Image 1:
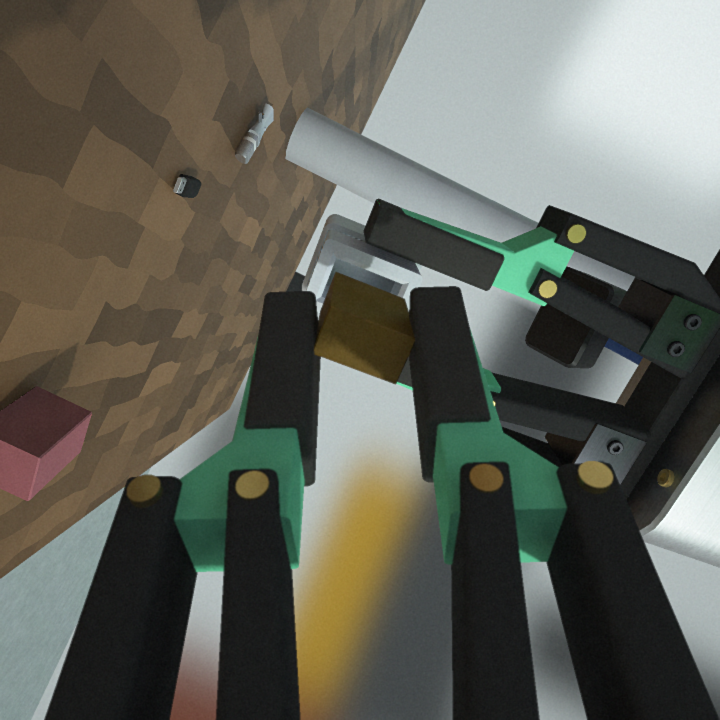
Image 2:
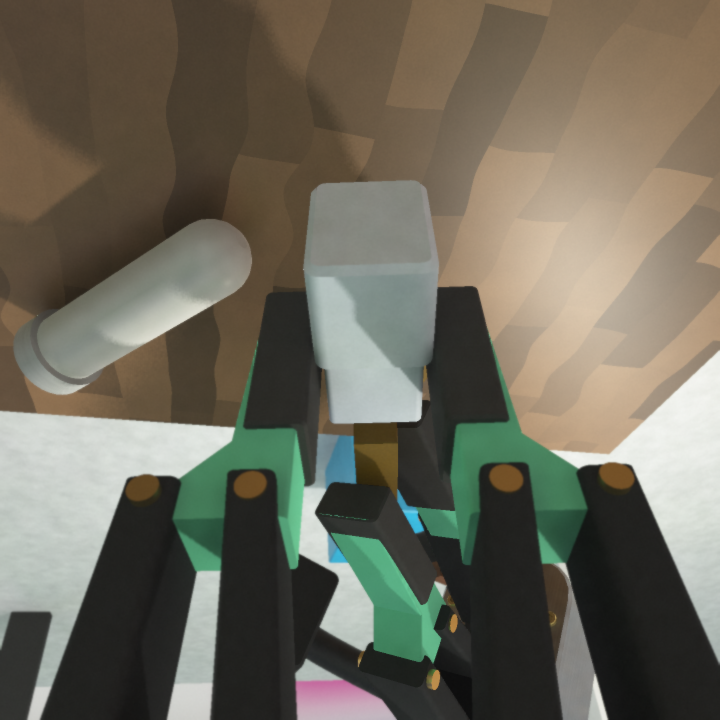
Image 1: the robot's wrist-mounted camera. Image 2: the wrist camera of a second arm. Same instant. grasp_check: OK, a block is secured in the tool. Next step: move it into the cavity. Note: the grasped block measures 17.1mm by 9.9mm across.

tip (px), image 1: [362, 304]
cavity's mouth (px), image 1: [361, 291]
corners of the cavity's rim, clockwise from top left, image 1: [336, 258], [402, 285], [386, 323], [321, 297]
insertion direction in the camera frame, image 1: [0.00, -0.35, 0.94]
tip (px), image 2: [374, 413]
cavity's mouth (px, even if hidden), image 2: [374, 376]
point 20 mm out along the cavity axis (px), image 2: [375, 434]
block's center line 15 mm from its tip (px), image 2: [376, 453]
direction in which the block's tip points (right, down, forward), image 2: [-0.04, -0.71, -0.70]
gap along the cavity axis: 0.0123 m
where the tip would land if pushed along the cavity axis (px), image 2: [373, 376]
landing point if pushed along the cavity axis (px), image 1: [362, 291]

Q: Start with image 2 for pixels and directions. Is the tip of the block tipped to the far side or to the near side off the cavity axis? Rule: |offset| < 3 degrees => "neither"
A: neither

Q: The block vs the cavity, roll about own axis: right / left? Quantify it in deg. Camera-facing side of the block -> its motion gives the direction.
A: 0.0 degrees

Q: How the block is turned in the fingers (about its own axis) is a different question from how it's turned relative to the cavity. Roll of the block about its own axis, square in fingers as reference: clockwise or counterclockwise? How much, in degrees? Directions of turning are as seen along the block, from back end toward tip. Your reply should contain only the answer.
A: clockwise, 23.7 degrees

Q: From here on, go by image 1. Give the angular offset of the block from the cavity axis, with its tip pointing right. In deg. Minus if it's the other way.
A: 0.0

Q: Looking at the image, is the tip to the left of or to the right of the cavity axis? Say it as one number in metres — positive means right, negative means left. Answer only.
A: 0.0001
